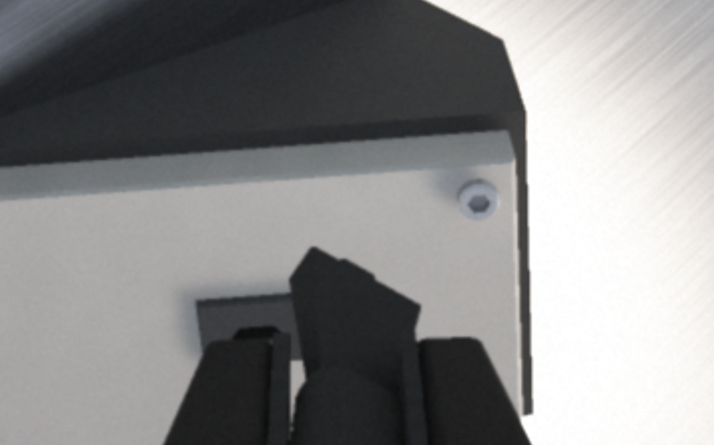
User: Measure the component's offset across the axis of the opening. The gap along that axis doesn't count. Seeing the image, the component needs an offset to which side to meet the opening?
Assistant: The left
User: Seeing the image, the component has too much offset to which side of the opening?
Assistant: The right
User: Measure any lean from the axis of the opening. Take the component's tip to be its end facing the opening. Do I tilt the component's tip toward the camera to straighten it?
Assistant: Yes.
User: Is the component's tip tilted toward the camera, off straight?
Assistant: No.
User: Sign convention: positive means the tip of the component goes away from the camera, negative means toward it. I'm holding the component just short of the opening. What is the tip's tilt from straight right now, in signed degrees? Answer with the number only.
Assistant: 4
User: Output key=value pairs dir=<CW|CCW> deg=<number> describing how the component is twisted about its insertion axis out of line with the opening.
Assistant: dir=CW deg=35
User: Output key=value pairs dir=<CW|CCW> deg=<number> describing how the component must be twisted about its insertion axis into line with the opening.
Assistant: dir=CCW deg=35
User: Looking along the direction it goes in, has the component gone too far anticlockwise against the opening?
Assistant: No
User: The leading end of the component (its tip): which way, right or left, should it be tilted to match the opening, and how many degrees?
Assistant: Left, 3°
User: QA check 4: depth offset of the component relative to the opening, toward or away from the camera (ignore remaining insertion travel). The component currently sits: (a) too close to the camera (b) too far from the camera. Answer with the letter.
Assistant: a
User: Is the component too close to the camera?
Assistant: Yes.
